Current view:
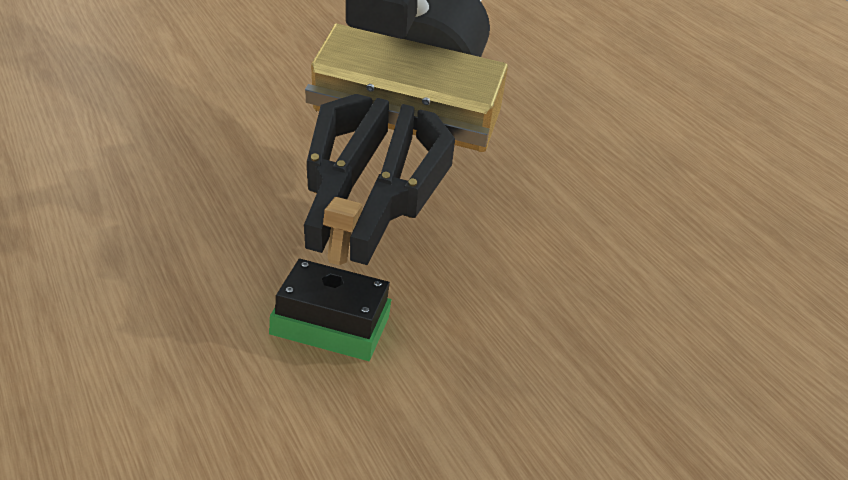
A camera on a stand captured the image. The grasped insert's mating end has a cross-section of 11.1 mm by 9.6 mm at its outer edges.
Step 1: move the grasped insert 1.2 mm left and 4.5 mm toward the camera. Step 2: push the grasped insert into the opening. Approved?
Not yet. Tilt the grasped insert's top 5 deg toward the camera, pivoting on its tip. Then make that move, and guide it straight in.
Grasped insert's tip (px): [337, 259]
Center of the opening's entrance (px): [332, 280]
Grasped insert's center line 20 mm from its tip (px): [341, 227]
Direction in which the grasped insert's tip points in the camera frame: [-0.16, 0.86, 0.49]
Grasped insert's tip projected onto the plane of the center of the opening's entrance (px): [335, 275]
